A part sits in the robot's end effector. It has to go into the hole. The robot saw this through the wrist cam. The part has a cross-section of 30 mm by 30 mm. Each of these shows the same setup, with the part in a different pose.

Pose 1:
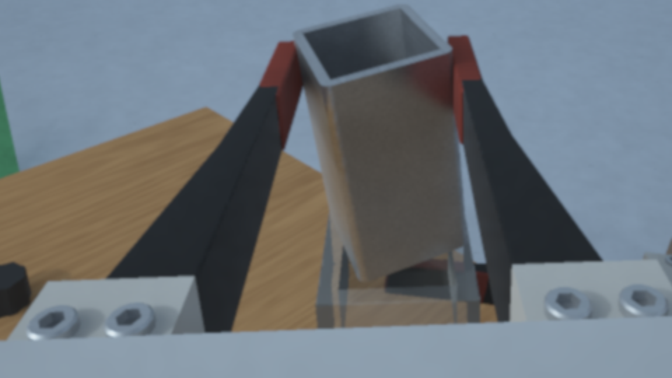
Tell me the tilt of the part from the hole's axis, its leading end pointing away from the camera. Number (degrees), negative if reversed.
7
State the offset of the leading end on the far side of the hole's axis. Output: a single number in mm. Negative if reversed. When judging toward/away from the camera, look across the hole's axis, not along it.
-2.6
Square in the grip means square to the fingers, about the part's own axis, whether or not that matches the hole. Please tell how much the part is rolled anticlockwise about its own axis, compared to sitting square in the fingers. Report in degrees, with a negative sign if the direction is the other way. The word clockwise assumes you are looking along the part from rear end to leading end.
20
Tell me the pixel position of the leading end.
(396, 226)
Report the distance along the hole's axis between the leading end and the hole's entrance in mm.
9.7 mm

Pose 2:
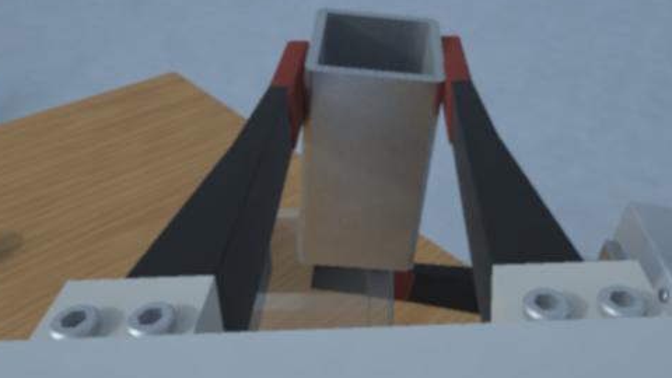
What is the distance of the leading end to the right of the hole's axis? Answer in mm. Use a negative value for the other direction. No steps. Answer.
11.9
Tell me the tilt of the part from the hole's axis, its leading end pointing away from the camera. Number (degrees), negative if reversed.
6
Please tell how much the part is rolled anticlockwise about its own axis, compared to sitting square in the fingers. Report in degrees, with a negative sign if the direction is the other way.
-1
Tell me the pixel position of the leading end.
(357, 225)
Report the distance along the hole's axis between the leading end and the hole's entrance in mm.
9.9 mm

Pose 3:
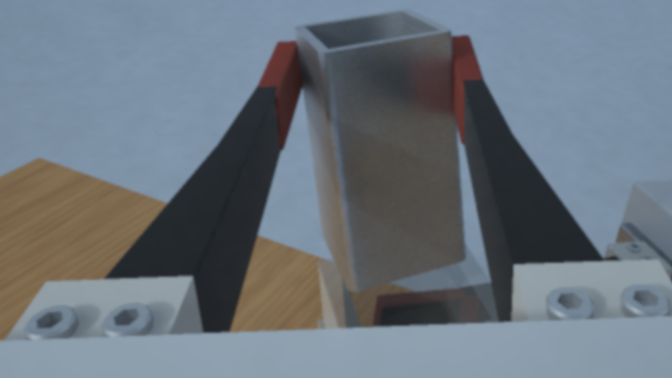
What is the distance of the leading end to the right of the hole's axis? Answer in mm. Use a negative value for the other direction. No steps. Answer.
-5.1
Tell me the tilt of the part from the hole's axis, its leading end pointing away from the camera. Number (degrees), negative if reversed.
-6
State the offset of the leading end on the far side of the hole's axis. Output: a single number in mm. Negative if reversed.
3.2
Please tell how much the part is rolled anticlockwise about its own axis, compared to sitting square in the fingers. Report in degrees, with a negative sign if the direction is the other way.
19
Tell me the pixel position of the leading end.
(391, 245)
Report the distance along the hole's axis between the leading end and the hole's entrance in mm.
12.6 mm

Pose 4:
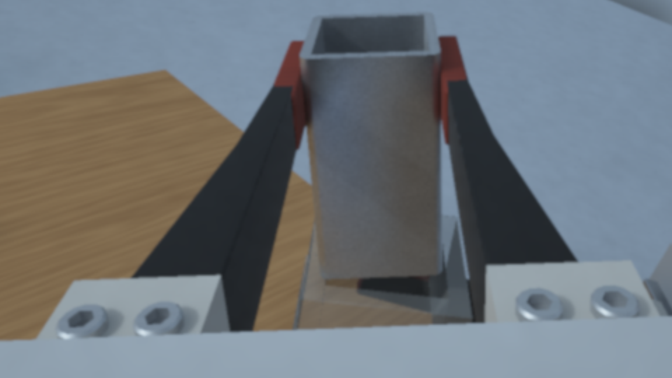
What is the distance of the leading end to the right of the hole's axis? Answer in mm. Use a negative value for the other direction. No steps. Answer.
-2.2
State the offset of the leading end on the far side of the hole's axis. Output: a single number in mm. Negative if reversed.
-1.5
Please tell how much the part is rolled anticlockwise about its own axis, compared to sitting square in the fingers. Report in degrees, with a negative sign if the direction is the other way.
0
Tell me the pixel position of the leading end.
(381, 239)
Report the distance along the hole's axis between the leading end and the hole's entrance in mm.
5.0 mm
